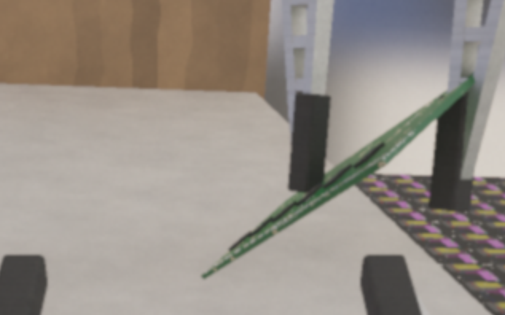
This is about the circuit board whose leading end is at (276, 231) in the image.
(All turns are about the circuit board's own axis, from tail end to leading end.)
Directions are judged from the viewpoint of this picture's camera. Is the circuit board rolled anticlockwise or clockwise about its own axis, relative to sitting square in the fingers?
anticlockwise
